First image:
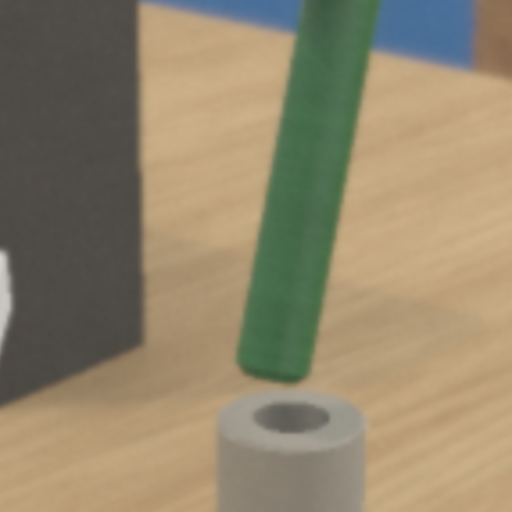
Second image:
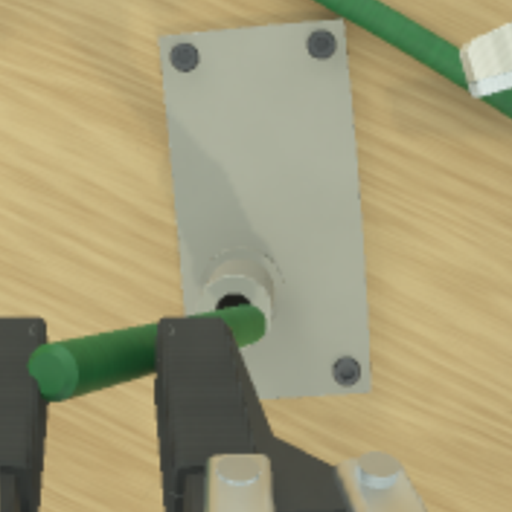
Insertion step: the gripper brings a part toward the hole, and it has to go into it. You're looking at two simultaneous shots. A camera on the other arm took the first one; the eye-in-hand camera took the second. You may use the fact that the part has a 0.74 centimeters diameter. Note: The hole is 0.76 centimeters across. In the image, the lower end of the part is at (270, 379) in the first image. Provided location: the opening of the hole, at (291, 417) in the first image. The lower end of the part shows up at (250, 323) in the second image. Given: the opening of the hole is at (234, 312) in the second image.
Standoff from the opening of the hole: 5 mm
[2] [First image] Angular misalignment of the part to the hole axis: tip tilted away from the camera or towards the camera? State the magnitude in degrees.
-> 16.8 deg towards
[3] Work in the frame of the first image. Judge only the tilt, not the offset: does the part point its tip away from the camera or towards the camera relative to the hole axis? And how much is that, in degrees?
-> 16.8 deg towards
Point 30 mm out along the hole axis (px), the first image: (294, 120)
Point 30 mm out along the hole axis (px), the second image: (223, 345)
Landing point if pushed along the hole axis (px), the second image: (251, 318)
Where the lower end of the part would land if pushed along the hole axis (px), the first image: (270, 428)
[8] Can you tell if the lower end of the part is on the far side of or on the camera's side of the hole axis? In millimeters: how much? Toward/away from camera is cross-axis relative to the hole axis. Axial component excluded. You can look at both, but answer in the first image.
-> 3 mm to the camera's side
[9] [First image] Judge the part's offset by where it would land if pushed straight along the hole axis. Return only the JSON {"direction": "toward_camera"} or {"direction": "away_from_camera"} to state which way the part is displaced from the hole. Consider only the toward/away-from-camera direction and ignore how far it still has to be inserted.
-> {"direction": "toward_camera"}
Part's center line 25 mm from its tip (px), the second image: (193, 338)
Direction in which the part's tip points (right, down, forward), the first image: [-0.19, 0.98, 0.07]
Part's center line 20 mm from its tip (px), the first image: (309, 173)
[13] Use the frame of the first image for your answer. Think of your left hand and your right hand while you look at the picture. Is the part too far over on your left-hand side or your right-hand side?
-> It's too far over on the left-hand side.
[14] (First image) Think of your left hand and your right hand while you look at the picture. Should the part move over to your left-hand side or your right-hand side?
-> It should move over to the right-hand side.
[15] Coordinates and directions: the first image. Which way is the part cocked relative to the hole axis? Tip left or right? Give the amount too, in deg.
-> 10.1 deg left
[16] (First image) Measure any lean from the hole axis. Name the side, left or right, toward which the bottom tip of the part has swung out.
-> left
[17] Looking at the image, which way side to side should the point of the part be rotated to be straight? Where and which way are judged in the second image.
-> Left
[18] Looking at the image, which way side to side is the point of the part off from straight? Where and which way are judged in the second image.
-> Right
